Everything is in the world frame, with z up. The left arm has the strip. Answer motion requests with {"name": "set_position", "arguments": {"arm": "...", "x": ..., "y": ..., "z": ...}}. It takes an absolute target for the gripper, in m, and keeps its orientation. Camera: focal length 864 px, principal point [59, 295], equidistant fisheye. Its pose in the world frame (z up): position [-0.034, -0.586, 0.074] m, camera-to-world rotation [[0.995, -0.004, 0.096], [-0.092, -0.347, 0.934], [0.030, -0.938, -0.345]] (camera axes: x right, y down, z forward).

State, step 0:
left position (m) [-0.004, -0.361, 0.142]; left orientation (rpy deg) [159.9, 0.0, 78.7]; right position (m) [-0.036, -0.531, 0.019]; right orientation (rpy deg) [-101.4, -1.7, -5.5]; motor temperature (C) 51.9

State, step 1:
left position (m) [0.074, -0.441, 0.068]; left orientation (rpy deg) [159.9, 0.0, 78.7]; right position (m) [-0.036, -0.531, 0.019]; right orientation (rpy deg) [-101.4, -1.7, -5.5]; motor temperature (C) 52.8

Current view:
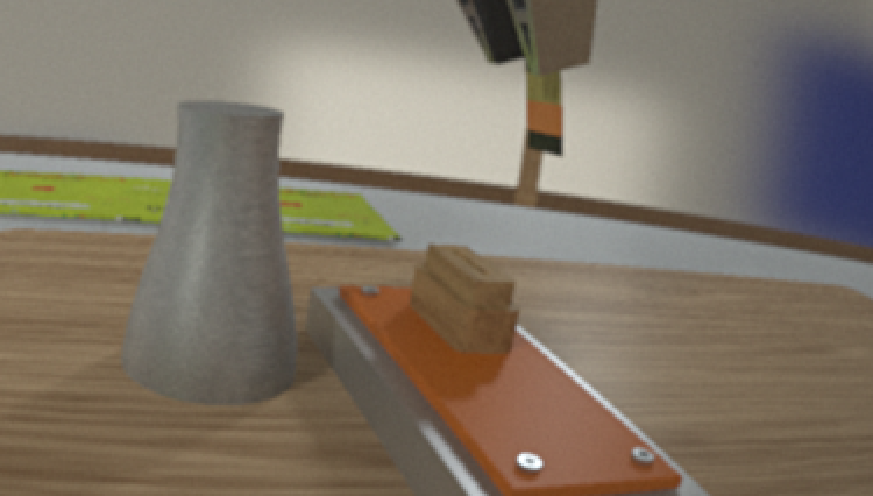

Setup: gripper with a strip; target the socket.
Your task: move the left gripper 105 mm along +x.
{"name": "set_position", "arguments": {"arm": "left", "x": 0.179, "y": -0.441, "z": 0.068}}
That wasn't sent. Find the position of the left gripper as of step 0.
[-0.004, -0.361, 0.142]
